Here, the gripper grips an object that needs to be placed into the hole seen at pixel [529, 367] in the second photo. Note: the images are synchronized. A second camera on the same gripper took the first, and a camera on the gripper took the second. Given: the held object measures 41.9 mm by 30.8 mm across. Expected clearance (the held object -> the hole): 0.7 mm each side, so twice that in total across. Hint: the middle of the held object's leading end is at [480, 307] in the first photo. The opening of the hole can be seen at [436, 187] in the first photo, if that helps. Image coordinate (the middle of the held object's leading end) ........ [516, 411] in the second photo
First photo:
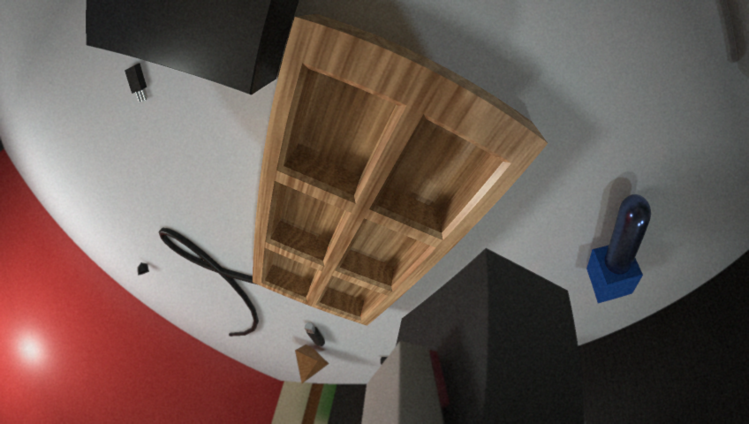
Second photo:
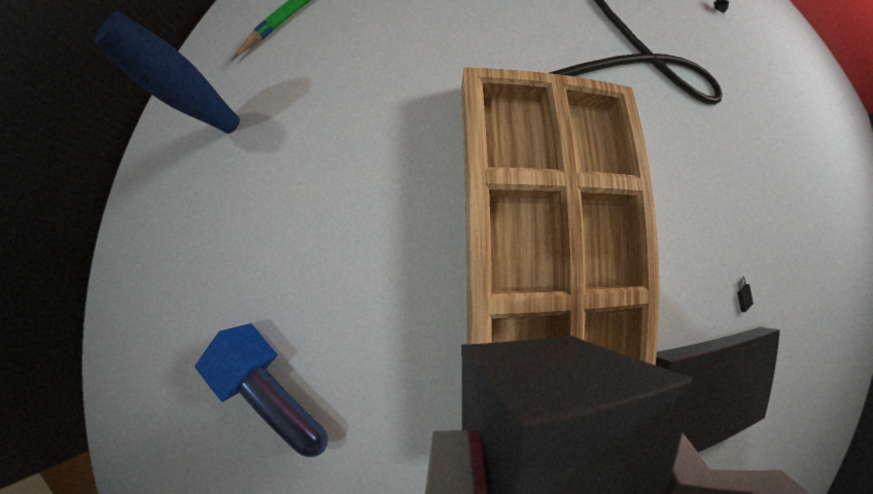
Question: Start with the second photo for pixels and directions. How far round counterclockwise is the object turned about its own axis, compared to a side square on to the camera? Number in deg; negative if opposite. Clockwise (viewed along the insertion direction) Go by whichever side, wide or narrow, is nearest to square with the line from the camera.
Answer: -35.1
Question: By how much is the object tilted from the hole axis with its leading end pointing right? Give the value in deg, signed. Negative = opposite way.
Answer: -4.7
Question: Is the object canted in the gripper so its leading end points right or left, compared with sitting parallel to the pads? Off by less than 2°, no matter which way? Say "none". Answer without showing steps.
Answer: left
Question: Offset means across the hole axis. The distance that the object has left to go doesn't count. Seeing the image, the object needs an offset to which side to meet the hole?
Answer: The right
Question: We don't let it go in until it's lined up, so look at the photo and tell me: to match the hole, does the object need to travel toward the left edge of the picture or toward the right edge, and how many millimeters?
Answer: Toward the right edge, 16.6 mm
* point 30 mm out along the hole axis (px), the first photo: [436, 248]
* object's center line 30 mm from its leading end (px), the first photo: [473, 409]
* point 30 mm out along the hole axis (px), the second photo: [554, 392]
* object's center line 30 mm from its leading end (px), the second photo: [561, 467]
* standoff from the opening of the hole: 44.3 mm
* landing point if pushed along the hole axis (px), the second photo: [490, 367]
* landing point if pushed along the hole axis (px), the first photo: [469, 206]
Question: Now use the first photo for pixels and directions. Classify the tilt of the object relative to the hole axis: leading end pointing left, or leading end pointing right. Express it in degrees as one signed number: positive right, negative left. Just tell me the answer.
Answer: +3.7
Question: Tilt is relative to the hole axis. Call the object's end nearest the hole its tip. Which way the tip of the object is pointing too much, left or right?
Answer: It points too much to the right.
